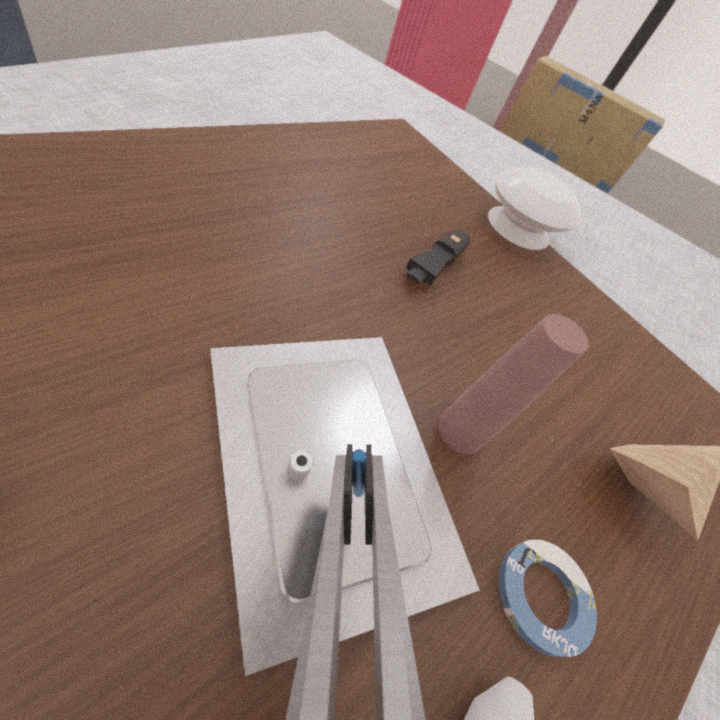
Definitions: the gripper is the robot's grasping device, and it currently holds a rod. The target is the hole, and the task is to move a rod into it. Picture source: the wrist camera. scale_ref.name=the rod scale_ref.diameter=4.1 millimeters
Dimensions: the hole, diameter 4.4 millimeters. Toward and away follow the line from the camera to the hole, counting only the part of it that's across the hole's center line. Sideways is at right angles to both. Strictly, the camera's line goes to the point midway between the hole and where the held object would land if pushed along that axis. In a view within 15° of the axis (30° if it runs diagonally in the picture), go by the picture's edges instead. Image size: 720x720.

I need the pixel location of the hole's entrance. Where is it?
(301, 460)
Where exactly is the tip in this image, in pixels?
(358, 491)
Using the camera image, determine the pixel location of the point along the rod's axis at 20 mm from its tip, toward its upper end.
(358, 473)
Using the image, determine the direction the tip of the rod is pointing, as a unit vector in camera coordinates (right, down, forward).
[-0.01, 0.57, 0.82]
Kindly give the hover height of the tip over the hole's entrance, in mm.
2 mm
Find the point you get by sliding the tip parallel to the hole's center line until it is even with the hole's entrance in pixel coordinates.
(357, 493)
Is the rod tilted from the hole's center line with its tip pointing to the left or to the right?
right
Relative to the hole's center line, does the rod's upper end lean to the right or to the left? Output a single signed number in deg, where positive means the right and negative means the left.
-13
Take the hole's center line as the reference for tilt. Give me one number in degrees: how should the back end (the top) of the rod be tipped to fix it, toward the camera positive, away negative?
-9°
